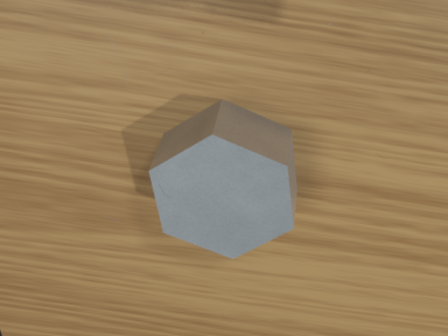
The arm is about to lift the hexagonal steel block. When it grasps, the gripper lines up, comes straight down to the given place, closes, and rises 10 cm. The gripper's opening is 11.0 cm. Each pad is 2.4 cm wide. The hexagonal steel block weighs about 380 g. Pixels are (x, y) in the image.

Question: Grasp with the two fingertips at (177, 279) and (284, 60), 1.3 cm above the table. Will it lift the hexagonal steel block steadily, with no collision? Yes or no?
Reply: Yes
